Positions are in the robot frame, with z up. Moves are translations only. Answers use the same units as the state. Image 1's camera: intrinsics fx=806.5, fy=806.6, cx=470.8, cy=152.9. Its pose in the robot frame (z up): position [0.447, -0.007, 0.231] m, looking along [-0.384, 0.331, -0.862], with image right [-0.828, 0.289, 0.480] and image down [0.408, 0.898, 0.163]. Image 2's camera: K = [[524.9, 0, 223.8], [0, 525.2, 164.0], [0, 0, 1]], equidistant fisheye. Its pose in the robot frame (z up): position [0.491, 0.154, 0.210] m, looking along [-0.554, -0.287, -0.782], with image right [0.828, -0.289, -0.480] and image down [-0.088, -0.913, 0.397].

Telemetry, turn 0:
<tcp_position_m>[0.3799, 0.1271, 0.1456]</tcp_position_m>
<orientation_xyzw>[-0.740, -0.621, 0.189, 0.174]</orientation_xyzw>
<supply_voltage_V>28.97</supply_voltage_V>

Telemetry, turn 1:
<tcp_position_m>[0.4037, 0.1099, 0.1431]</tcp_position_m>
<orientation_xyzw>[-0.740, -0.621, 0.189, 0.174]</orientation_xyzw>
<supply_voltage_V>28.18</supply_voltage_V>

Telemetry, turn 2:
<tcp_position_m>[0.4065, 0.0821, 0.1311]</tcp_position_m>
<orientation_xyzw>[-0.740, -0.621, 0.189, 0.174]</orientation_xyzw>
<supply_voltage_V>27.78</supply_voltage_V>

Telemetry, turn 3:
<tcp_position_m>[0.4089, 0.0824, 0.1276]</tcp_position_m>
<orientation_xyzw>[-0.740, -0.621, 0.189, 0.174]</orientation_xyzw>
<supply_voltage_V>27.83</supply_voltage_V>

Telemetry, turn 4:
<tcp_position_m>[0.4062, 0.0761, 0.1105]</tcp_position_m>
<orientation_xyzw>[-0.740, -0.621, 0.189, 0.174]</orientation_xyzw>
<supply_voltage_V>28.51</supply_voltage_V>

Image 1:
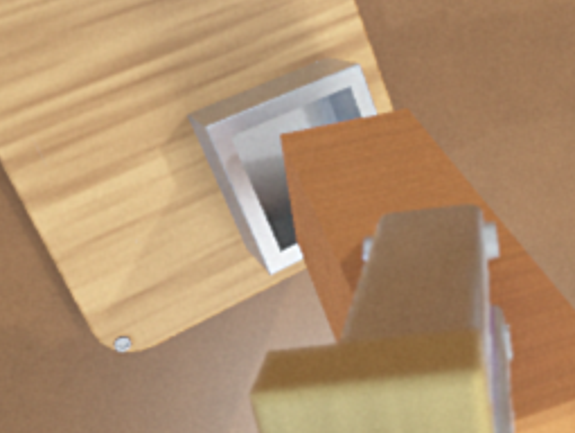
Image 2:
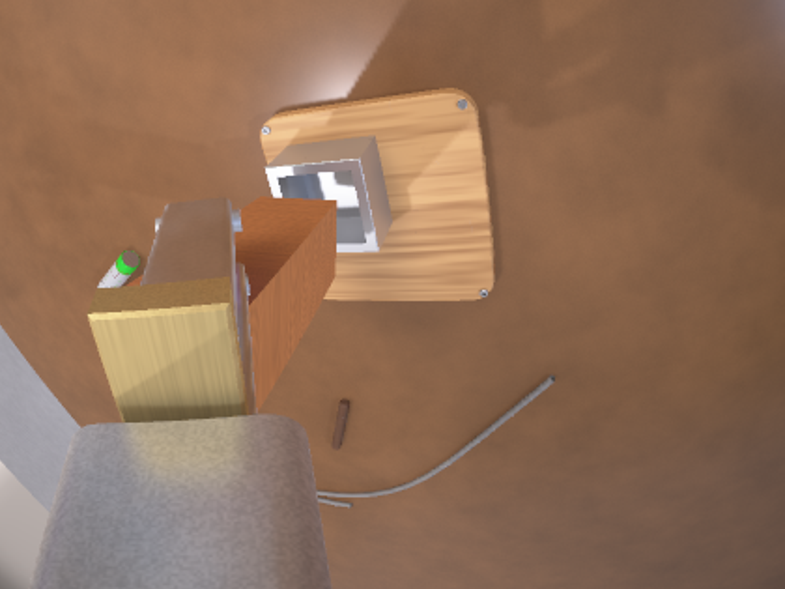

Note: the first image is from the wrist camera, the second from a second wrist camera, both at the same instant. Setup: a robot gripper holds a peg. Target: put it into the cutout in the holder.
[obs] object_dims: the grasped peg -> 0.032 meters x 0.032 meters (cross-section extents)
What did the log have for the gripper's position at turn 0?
[0.3799, 0.1271, 0.1456]
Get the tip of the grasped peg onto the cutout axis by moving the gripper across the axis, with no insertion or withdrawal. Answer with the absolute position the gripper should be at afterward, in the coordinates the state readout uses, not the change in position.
[0.4093, 0.0769, 0.1105]
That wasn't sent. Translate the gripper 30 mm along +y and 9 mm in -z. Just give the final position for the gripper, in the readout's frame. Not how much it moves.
[0.4062, 0.1061, 0.1015]
